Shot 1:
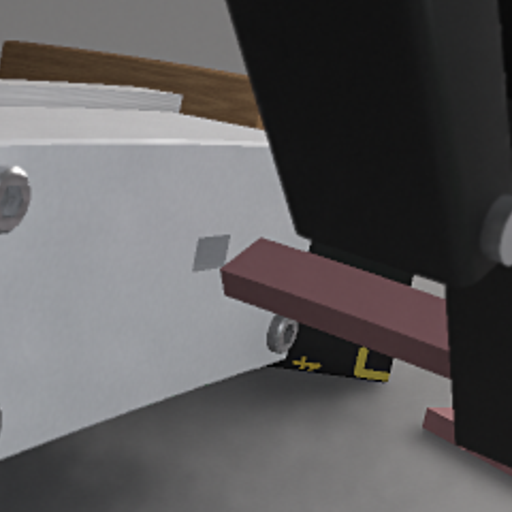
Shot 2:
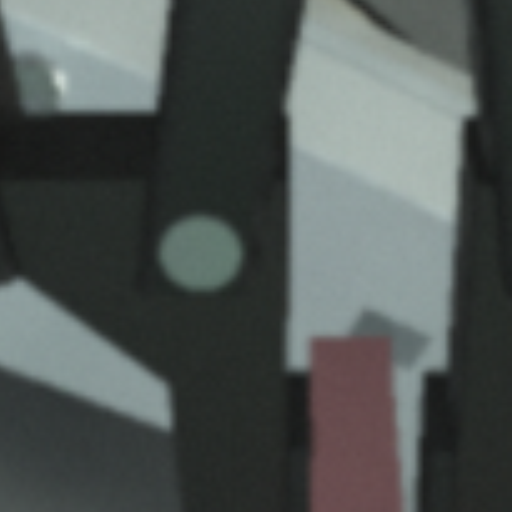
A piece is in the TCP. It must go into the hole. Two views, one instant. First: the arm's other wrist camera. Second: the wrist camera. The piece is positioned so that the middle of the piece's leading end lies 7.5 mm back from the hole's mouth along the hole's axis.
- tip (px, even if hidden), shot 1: (239, 264)
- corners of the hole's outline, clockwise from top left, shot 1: (198, 238), (230, 234), (224, 267), (191, 272)
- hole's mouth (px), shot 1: (211, 253)

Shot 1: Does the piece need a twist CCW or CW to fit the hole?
It needs a 30.0° twist CW.

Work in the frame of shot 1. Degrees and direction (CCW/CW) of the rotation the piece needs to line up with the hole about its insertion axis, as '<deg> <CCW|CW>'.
30.0 CW
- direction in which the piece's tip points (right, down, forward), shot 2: [0.01, -0.58, 0.81]
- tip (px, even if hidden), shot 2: (349, 352)

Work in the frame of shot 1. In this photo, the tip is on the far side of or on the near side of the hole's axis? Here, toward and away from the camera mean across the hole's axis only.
near side

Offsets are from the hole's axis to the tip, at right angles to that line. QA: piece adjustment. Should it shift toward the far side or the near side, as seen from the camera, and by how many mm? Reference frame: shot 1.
Far side, 6.5 mm
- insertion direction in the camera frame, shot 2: [-0.14, -0.63, 0.76]
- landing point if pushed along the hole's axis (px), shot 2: (335, 309)
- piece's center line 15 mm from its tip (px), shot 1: (342, 300)

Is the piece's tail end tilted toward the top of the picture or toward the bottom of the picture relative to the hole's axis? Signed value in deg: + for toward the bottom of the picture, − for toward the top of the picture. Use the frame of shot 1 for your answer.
2.9

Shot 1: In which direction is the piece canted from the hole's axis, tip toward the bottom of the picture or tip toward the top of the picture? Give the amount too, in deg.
2.9° up
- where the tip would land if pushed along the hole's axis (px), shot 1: (185, 251)
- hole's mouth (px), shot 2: (387, 339)
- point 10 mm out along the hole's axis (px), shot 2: (407, 397)

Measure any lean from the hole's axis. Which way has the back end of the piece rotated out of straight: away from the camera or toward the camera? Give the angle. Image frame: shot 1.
Toward the camera, 9.0°

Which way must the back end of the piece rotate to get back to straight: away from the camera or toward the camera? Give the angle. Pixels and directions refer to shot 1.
Away from the camera, 9.0°
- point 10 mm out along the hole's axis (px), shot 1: (281, 271)
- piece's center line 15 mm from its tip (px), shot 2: (352, 439)
